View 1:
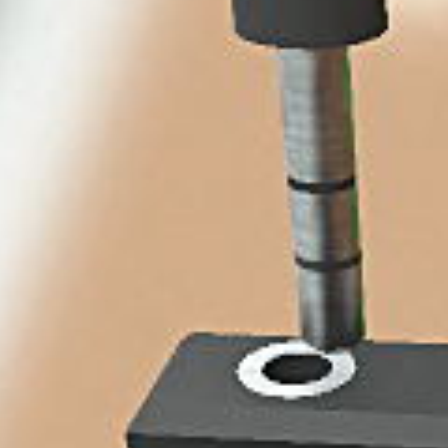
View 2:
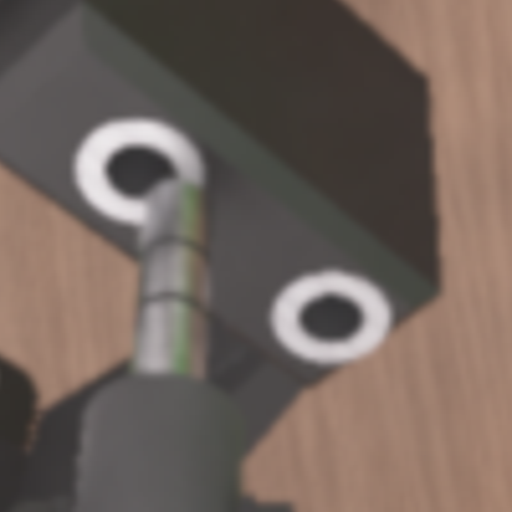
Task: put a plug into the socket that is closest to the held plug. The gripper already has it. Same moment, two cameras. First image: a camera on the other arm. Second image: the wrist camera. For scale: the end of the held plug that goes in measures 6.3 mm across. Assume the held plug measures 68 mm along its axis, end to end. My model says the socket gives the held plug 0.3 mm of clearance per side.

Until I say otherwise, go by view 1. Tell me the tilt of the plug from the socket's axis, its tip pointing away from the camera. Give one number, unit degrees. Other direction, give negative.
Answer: 0
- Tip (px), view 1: (334, 344)
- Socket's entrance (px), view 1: (297, 368)
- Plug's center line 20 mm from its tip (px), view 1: (319, 143)
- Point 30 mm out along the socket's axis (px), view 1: (265, 57)
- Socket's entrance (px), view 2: (140, 172)
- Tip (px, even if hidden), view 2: (178, 201)
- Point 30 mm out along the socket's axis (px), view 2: (117, 397)
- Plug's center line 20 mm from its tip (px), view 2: (169, 346)
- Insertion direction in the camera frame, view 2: [-0.03, -0.76, 0.65]
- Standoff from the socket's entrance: 2.1 mm
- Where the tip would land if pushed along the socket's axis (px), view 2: (180, 186)
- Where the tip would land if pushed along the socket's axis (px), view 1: (335, 363)
